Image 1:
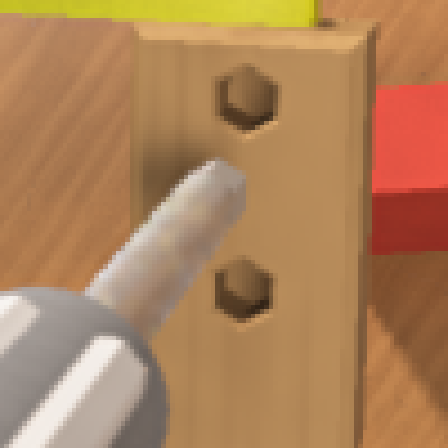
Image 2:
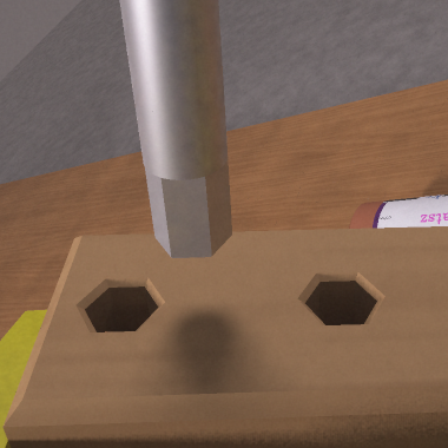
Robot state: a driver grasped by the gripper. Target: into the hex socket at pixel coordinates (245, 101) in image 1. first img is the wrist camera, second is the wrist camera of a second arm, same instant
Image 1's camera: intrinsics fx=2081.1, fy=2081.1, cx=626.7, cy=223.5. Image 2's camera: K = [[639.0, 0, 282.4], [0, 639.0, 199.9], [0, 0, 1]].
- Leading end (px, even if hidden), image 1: (219, 189)
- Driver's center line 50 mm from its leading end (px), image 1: (133, 297)
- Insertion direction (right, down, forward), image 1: [-0.01, -0.24, 0.97]
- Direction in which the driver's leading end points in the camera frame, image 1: [-0.01, -0.24, 0.97]
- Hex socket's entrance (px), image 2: (120, 303)
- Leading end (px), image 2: (194, 239)
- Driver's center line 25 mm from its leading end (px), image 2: (170, 2)
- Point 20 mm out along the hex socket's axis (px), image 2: (91, 154)
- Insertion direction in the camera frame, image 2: [0.00, 0.83, 0.56]
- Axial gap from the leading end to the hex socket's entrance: 10.1 mm
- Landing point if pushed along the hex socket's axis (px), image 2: (201, 309)
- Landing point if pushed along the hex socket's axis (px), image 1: (233, 172)

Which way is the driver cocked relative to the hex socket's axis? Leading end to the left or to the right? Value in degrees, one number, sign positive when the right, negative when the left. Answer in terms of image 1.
0

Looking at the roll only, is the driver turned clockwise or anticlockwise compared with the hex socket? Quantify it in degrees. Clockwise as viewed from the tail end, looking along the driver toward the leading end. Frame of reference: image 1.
Anticlockwise, 1°

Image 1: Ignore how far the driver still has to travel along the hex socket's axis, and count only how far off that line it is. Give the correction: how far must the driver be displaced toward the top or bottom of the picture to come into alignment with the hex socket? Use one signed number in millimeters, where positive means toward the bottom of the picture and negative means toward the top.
-9.3 mm

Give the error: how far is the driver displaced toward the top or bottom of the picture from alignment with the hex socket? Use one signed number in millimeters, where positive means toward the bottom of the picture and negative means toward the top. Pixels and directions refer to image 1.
+9.3 mm

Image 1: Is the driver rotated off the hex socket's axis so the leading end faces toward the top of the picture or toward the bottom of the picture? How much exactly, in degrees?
0°
